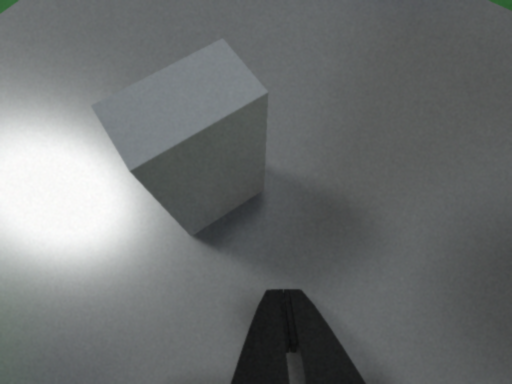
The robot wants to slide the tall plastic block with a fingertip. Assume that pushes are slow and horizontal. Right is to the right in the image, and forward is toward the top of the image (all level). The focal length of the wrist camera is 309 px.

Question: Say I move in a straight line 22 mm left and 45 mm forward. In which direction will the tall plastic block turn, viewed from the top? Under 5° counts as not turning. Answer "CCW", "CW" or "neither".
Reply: CCW

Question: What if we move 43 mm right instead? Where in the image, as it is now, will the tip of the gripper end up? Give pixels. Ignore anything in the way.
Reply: (388, 292)
